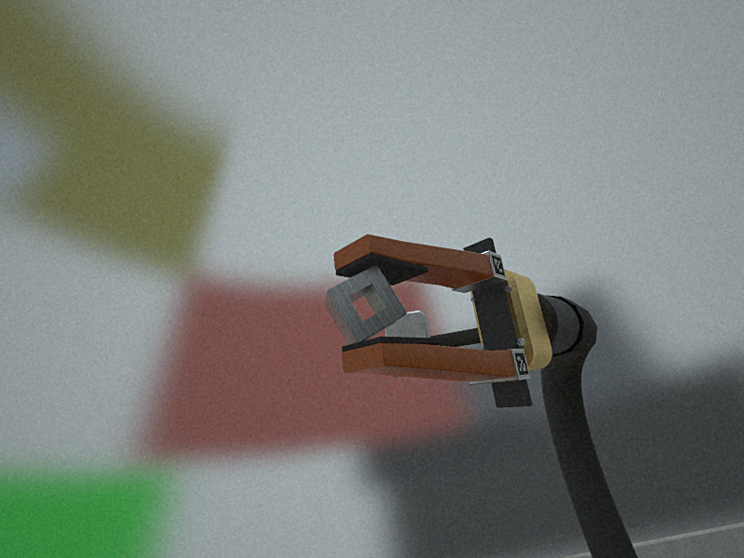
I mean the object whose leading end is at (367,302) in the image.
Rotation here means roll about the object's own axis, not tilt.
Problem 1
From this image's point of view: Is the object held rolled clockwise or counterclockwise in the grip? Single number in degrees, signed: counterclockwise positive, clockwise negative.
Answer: +26

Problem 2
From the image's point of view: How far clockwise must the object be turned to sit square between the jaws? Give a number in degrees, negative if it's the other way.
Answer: +26

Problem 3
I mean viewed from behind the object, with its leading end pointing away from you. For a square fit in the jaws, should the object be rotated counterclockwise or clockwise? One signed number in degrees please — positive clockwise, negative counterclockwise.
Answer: -26

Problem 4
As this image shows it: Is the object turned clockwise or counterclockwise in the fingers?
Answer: counterclockwise
